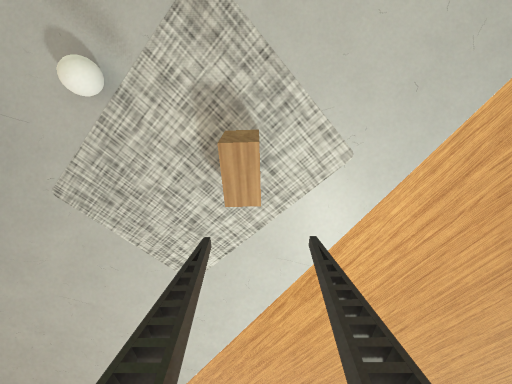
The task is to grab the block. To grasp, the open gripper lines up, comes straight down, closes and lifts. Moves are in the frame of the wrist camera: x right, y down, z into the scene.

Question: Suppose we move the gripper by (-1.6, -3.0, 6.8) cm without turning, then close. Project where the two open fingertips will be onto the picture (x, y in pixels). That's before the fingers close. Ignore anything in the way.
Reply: (208, 194) and (274, 193)

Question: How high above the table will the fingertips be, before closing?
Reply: 4.9 cm

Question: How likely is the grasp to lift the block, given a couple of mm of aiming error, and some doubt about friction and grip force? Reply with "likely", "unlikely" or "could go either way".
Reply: could go either way

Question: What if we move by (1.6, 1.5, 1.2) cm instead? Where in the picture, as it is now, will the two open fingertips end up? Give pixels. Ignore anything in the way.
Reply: (237, 258) and (327, 257)

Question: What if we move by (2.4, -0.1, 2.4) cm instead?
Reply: (249, 233) and (333, 232)

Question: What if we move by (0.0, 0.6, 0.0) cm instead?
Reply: (210, 250) and (309, 249)

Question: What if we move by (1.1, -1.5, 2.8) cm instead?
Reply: (232, 213) and (314, 213)
